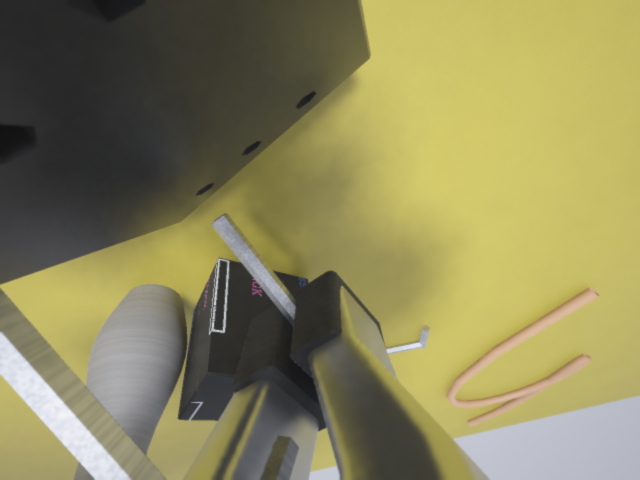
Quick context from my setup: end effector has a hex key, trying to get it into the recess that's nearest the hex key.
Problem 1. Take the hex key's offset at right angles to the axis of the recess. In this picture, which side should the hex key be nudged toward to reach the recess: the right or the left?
It should be nudged toward the right.
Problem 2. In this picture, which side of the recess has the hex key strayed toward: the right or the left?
It has strayed toward the left.
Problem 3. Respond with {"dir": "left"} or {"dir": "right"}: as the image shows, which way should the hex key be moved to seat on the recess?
{"dir": "right"}
